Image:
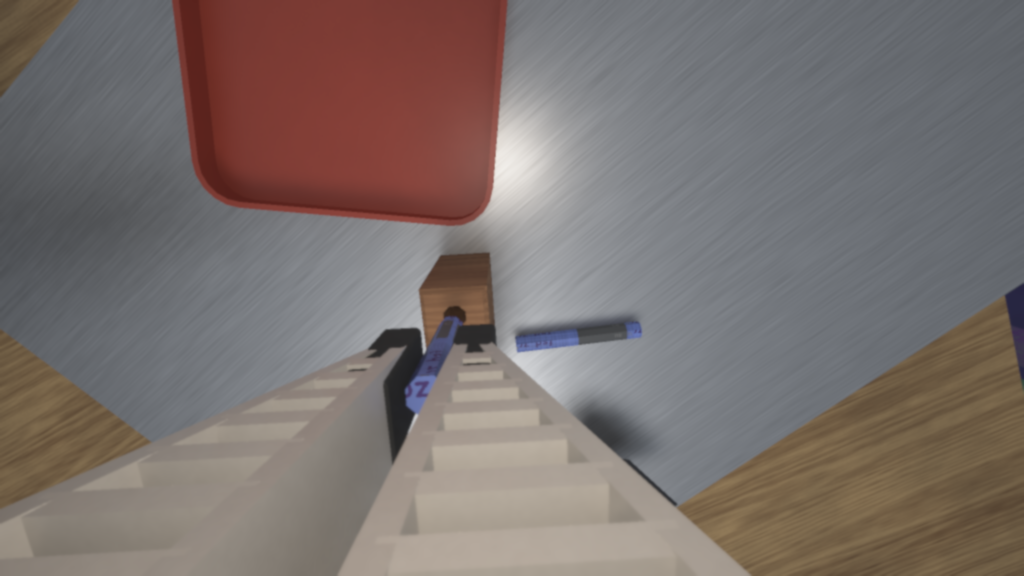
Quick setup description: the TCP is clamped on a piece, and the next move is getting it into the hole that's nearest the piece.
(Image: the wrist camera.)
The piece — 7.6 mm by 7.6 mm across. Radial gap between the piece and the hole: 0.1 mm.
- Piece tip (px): (451, 327)
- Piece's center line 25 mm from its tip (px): (444, 346)
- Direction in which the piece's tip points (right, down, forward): [-0.07, -0.11, 0.99]
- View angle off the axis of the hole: 21.5°
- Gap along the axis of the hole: 7.7 mm
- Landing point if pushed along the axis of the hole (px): (453, 319)
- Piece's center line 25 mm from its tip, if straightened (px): (441, 362)
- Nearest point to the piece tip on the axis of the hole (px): (452, 325)
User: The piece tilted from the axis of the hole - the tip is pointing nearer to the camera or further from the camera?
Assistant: Further
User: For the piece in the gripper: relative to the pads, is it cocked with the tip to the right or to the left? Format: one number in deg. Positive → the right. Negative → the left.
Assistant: -2.9
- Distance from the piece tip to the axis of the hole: 1.0 mm
